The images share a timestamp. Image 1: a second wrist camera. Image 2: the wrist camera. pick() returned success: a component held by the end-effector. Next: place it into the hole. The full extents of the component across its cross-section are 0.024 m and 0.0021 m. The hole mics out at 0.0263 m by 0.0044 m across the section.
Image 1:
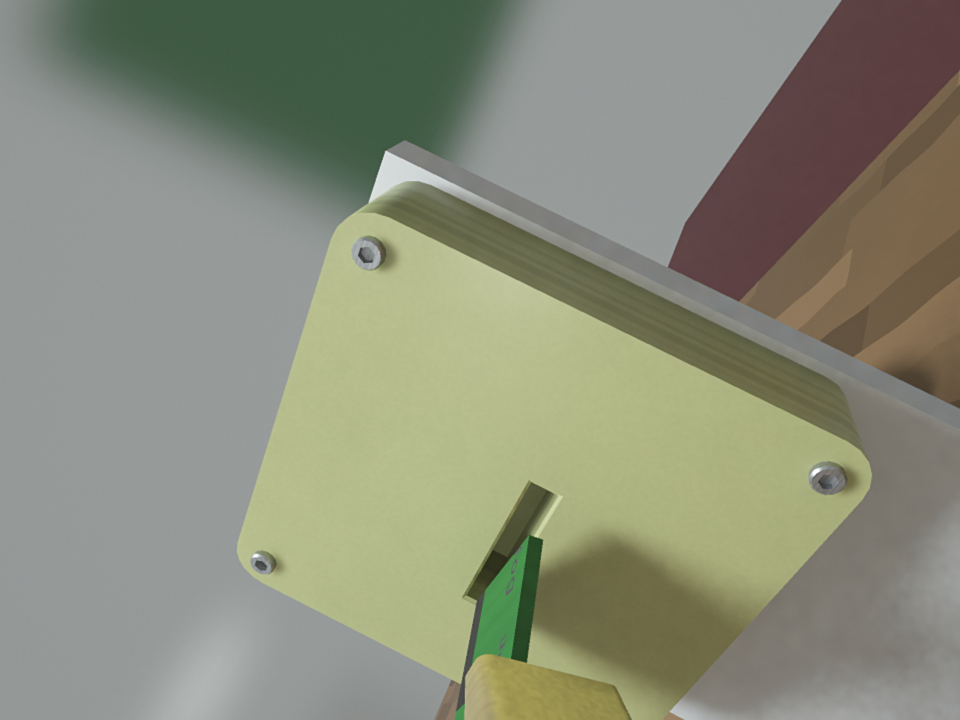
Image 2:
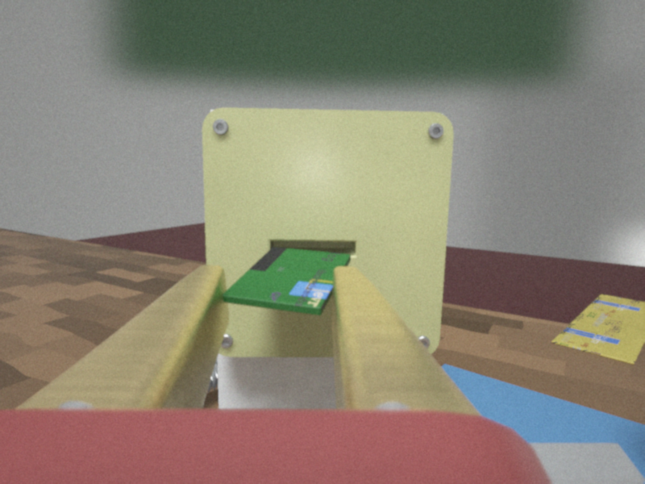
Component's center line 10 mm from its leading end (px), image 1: (496, 637)
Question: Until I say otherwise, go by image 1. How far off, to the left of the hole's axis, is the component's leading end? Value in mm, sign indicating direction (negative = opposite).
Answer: -0.8
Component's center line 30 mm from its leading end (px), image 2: (273, 301)
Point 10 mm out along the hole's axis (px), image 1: (493, 597)
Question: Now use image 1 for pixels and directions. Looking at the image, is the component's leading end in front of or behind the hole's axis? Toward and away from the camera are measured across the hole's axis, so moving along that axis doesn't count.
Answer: Behind
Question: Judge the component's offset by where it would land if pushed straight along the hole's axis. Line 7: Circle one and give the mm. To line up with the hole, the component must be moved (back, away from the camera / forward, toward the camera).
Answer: Forward, toward the camera, 0.7 mm
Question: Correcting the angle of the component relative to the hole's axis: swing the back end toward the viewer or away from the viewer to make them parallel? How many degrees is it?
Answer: Toward, 18°
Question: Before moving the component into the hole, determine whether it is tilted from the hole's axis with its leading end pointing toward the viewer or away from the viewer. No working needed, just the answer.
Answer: Toward
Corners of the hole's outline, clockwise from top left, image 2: (269, 240), (356, 242), (355, 256), (269, 254)
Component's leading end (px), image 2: (311, 253)
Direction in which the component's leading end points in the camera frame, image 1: [0.17, -0.72, 0.67]
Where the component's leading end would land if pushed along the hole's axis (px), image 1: (512, 555)
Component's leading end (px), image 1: (507, 571)
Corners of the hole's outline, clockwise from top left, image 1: (530, 484), (558, 497), (489, 609), (465, 597)
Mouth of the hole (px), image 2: (313, 248)
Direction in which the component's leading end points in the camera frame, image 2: [0.27, -0.34, 0.90]
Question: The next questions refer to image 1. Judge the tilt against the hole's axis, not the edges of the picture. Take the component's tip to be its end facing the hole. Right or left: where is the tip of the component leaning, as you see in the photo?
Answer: left
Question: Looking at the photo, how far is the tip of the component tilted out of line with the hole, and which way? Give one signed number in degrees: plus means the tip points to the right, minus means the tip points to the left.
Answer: -8°
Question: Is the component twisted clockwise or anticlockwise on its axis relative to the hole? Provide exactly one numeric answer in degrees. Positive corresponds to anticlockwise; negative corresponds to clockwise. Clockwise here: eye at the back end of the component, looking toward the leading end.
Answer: 0
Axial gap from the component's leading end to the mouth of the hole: 3.6 mm
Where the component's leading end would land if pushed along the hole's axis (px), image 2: (311, 251)
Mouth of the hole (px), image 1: (509, 550)
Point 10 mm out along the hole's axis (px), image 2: (312, 255)
